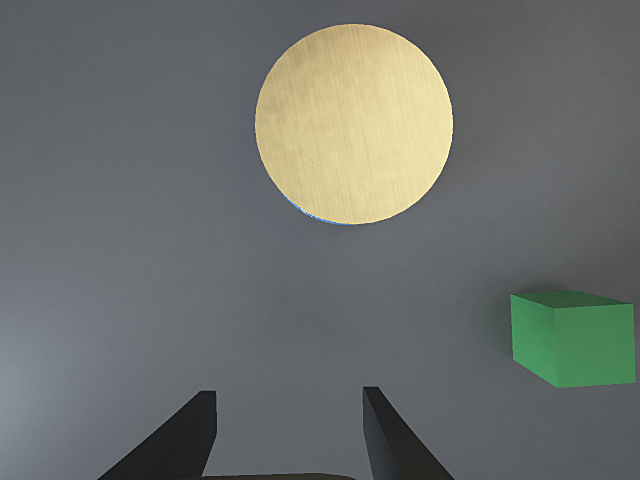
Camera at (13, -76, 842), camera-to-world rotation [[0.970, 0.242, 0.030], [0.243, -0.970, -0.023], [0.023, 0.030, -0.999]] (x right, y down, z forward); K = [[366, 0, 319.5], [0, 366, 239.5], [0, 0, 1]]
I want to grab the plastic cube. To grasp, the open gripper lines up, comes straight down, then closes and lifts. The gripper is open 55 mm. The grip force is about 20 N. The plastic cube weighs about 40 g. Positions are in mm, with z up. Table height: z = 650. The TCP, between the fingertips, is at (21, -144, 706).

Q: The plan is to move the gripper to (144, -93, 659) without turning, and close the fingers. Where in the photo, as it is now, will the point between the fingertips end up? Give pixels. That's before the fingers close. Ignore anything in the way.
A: (551, 322)

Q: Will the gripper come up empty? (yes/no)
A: no

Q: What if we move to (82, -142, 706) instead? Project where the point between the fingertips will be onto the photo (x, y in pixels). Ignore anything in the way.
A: (444, 441)

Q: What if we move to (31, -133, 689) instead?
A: (320, 370)

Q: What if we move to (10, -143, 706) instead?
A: (262, 400)

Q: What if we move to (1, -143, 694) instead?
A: (245, 380)

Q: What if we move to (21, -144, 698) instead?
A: (291, 399)

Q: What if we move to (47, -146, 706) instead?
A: (355, 430)

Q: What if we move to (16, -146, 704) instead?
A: (275, 408)
